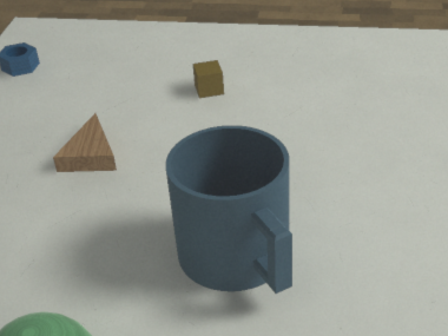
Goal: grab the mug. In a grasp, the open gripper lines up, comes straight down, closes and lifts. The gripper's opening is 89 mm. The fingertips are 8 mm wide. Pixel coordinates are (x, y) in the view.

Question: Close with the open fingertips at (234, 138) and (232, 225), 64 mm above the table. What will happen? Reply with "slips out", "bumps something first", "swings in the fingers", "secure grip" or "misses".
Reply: secure grip
